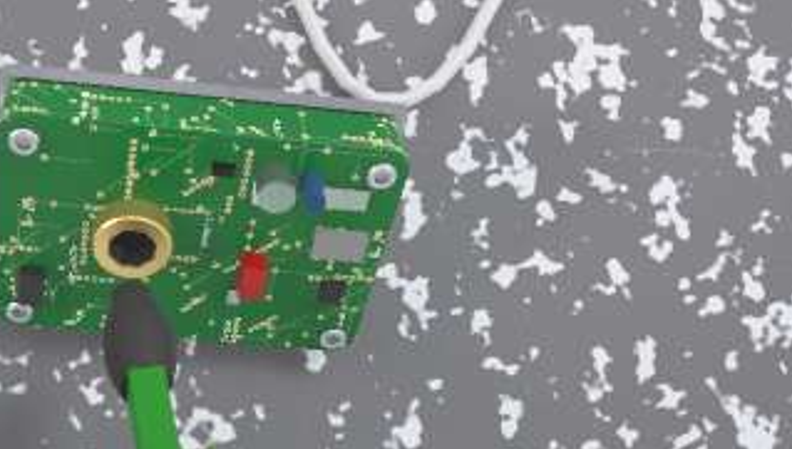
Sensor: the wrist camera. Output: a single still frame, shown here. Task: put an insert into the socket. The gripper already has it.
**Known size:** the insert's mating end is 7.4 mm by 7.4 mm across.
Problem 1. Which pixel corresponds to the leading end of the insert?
[129, 293]
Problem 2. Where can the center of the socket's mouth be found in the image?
[131, 249]
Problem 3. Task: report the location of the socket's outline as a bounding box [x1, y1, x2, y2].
[109, 231, 154, 266]
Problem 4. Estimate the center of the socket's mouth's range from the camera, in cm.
19.7 cm
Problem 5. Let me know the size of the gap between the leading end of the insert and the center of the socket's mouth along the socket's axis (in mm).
7.0
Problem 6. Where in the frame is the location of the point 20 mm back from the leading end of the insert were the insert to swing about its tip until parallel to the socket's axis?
[126, 370]
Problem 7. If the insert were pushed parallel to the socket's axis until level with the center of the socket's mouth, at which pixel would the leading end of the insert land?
[131, 269]
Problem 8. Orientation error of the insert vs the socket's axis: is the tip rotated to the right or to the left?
Left
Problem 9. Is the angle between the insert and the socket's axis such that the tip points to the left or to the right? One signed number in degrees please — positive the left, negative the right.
+9
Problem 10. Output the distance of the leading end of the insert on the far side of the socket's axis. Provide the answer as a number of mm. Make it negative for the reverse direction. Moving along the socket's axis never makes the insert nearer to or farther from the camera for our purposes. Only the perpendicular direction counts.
+5.2
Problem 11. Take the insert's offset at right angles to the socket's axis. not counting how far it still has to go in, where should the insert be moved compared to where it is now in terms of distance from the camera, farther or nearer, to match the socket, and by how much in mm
nearer, 5.2 mm
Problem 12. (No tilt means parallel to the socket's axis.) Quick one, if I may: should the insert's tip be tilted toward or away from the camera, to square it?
Away
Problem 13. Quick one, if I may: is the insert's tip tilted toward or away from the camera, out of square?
Toward
